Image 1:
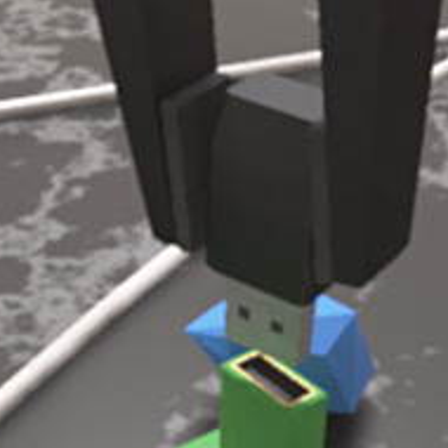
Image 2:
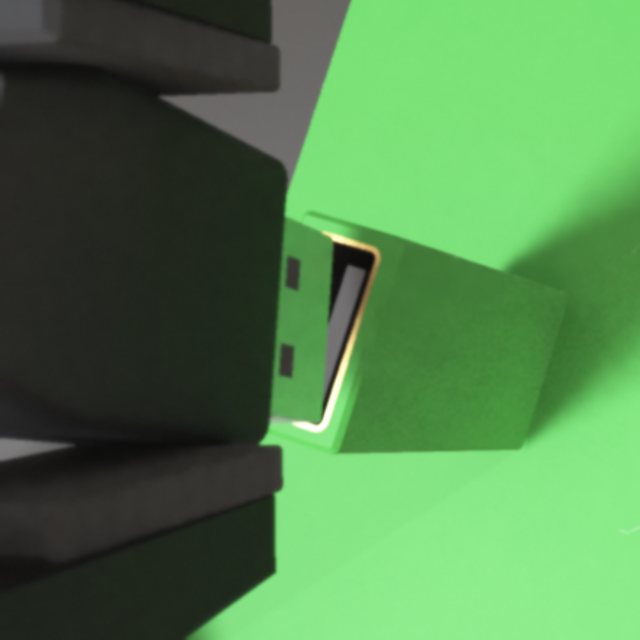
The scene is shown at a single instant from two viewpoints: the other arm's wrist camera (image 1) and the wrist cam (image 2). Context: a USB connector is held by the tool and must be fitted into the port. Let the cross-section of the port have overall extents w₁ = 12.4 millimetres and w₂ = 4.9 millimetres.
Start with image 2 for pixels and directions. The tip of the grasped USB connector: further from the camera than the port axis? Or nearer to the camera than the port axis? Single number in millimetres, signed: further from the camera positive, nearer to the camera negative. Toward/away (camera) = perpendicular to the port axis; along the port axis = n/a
-2

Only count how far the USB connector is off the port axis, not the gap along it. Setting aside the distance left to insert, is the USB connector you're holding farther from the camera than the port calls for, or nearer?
Nearer

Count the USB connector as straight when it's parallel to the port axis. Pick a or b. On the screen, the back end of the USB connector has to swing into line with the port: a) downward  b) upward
a

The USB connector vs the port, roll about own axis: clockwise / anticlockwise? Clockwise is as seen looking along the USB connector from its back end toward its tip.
Anticlockwise

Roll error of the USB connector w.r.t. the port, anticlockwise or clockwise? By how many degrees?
Anticlockwise, 17°

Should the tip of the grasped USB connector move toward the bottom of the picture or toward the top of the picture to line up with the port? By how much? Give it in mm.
0 mm

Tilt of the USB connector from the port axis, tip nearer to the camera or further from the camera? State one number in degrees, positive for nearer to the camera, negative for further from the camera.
-1
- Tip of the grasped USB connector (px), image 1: (266, 345)
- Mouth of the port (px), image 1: (273, 378)
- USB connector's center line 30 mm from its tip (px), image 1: (283, 145)
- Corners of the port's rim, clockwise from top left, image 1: (233, 364), (258, 353), (314, 392), (288, 405)
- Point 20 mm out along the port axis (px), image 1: (279, 255)
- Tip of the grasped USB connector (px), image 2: (295, 328)
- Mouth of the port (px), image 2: (318, 330)
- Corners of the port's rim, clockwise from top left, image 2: (315, 234), (378, 253), (321, 428), (258, 407)
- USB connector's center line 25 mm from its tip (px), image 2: (66, 263)
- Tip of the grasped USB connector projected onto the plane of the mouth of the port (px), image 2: (338, 335)
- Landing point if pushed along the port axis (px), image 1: (265, 382)
